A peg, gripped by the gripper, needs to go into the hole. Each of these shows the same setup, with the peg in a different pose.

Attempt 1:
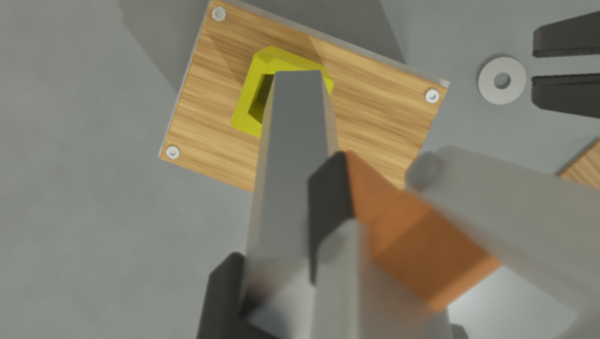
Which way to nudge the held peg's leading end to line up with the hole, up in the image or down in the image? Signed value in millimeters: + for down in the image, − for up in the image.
4.7
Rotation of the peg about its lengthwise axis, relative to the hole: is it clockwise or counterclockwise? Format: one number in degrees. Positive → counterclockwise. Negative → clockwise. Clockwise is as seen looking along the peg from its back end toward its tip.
4
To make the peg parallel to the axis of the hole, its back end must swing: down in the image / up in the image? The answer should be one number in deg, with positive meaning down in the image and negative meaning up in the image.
-15
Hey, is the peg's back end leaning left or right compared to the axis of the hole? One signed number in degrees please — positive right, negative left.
0
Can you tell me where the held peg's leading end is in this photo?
(298, 99)
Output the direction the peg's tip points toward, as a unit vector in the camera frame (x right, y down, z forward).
[0.05, -0.51, 0.86]

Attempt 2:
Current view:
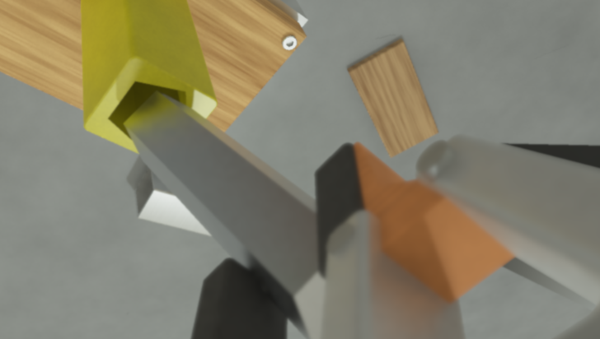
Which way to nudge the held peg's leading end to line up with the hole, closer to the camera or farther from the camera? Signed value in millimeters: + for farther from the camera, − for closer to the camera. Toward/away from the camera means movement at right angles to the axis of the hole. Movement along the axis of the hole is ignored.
-1.4
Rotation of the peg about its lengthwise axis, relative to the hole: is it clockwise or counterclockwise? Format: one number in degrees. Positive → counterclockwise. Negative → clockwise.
-19
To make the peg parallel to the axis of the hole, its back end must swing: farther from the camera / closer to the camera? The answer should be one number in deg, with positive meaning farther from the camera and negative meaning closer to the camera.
14
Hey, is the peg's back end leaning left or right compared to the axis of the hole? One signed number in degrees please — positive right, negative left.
17
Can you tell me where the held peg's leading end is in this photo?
(160, 127)
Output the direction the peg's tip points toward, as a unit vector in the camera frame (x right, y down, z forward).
[-0.48, -0.40, 0.78]

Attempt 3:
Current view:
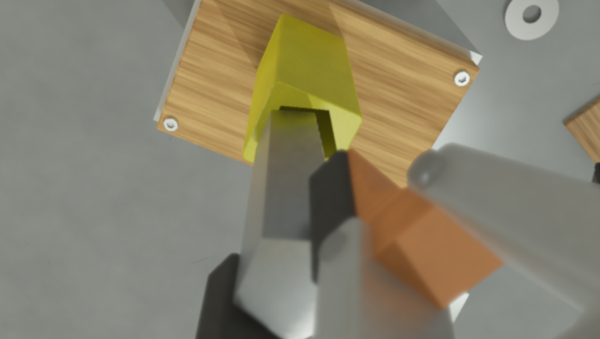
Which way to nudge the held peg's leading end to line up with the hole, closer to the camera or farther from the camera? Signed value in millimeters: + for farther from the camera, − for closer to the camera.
0.2
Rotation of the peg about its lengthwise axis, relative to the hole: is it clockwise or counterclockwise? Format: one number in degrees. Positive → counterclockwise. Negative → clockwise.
1
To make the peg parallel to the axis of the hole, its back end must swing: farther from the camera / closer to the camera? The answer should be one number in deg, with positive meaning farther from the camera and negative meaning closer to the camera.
9
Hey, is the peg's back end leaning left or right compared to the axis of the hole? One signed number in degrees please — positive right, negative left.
1
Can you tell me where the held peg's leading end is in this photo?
(290, 139)
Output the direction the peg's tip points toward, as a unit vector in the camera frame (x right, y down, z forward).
[0.03, -0.36, 0.93]

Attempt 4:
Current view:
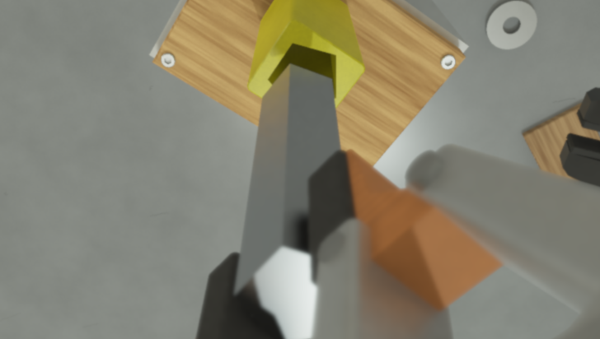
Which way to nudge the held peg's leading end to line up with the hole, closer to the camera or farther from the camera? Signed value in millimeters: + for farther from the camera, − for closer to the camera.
1.5
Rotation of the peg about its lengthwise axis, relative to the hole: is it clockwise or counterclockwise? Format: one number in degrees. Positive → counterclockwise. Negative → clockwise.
-5
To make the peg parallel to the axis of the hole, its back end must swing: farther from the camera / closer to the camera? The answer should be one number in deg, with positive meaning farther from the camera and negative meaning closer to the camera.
0
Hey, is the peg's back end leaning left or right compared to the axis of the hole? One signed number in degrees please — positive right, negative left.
0
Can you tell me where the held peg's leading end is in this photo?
(299, 98)
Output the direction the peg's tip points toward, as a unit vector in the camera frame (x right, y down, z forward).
[0.05, -0.51, 0.86]

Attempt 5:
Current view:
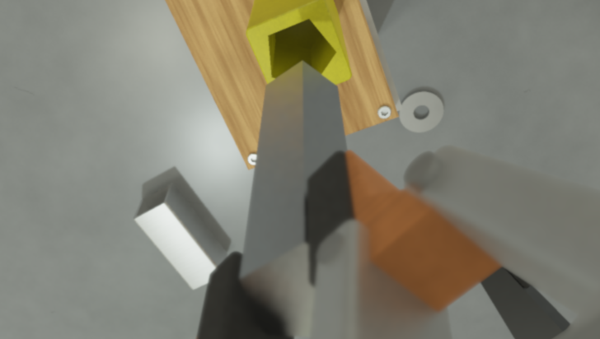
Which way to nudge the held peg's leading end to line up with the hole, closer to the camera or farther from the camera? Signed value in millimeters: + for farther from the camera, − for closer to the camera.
-2.5
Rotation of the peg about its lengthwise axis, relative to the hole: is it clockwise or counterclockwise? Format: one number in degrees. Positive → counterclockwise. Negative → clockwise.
13
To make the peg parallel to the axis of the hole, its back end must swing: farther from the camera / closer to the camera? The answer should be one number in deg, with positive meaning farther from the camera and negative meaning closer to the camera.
0
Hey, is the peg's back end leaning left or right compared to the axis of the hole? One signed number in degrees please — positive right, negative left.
0
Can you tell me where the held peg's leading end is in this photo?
(301, 96)
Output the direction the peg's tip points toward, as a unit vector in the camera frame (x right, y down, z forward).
[0.05, -0.51, 0.86]

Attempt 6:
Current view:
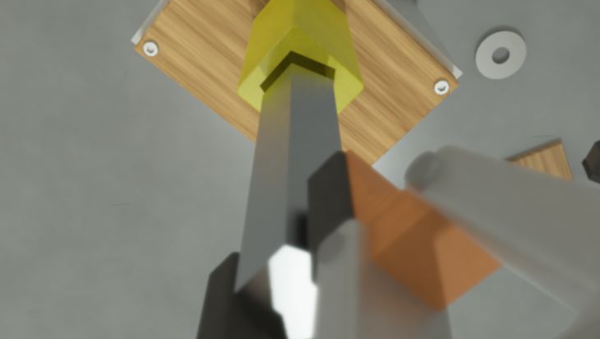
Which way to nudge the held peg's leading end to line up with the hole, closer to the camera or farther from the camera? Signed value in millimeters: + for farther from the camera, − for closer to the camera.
0.0
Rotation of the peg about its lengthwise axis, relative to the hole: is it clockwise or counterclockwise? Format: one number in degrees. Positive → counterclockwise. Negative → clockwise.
0
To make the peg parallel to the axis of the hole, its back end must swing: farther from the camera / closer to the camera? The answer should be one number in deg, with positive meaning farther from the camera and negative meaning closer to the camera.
0
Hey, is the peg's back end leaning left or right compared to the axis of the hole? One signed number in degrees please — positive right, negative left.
0
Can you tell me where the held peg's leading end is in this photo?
(299, 98)
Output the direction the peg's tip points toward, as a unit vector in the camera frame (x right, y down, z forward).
[0.05, -0.51, 0.86]

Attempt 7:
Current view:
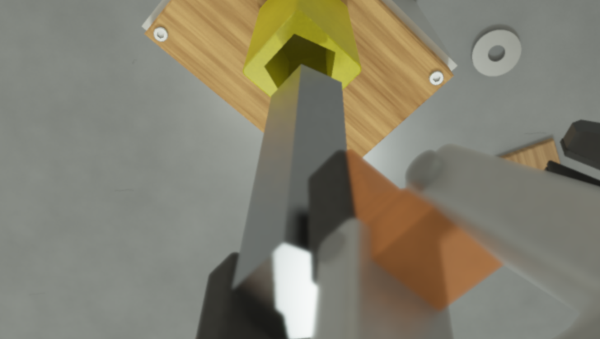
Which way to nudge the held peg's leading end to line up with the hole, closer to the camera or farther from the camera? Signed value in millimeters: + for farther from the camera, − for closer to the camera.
-0.9
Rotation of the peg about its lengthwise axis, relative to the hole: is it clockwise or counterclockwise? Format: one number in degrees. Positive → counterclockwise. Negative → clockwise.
0
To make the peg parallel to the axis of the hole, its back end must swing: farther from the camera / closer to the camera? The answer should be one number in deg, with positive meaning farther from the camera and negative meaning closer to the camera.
0
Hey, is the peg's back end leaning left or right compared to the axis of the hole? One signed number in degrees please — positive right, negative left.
-1
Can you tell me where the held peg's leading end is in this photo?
(308, 99)
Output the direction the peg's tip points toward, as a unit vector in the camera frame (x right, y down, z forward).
[0.08, -0.50, 0.86]

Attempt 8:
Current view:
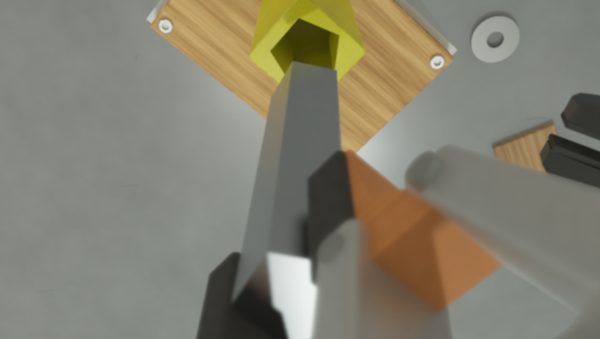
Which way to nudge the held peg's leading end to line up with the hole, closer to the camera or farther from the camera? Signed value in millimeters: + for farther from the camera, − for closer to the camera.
-1.9
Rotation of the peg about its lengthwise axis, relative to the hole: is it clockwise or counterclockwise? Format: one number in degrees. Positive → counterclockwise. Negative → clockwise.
12
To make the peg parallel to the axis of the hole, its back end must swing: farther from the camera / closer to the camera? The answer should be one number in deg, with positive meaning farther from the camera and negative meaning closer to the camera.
-1
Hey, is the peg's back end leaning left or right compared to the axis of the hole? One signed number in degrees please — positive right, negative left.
-2
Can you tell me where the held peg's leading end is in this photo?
(308, 94)
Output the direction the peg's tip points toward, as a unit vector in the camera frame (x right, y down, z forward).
[0.08, -0.53, 0.85]
